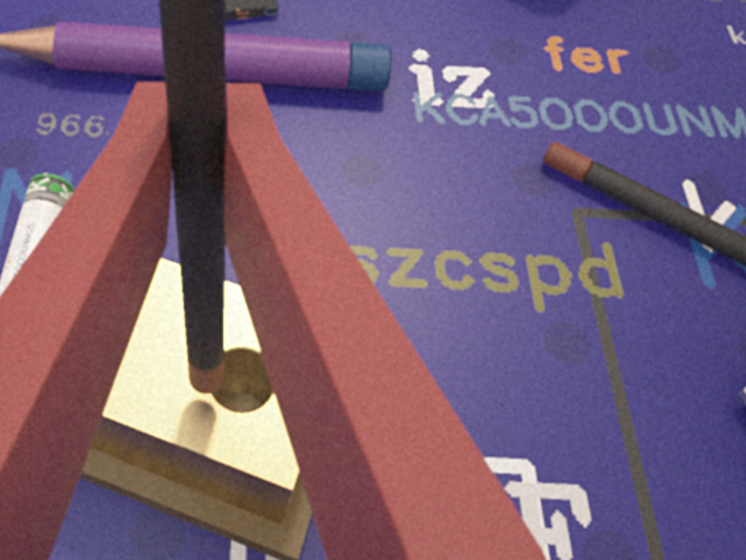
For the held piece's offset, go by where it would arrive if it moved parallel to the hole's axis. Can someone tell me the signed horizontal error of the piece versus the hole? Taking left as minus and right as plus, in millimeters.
-8 mm
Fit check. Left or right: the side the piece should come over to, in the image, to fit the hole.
Right
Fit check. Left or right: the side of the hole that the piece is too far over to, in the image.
Left
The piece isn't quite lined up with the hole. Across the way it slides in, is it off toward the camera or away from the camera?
toward
